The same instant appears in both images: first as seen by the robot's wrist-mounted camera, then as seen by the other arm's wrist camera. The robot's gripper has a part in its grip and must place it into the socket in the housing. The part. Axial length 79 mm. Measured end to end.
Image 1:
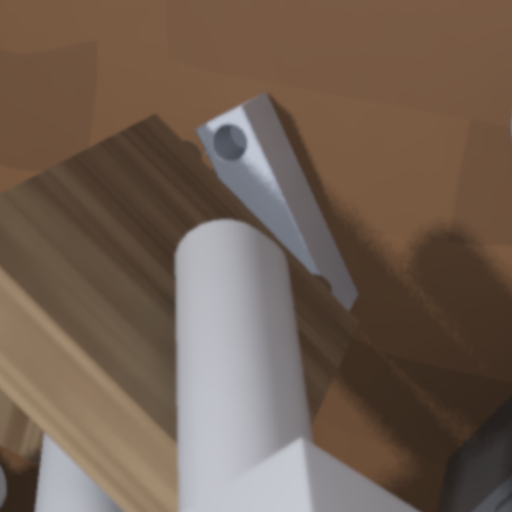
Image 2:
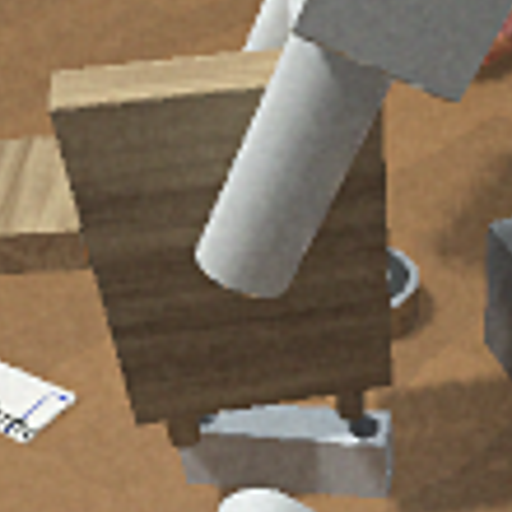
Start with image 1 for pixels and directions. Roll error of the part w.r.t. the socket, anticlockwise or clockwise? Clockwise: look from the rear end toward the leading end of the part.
anticlockwise

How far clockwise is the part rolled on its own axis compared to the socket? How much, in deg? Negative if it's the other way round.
-20

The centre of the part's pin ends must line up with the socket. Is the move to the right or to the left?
right

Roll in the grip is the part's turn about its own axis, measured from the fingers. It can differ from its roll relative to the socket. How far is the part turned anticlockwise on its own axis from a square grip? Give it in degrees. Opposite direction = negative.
4

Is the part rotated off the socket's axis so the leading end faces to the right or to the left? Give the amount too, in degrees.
left, 1°

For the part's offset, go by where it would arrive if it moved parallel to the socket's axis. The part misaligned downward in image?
No

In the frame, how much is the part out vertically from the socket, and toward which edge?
0.7 mm, toward the top edge

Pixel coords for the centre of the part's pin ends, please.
(251, 223)

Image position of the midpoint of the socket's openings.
(269, 228)

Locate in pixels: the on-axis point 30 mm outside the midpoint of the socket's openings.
(220, 279)

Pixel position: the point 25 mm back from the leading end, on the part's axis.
(212, 264)

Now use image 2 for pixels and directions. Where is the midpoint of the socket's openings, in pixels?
(282, 420)

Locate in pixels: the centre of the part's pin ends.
(269, 426)

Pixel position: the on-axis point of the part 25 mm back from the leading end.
(255, 335)

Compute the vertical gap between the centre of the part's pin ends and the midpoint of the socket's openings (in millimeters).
0.4 mm

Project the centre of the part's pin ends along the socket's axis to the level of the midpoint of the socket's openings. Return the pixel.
(269, 428)

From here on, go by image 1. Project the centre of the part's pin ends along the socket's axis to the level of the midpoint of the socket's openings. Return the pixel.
(252, 222)
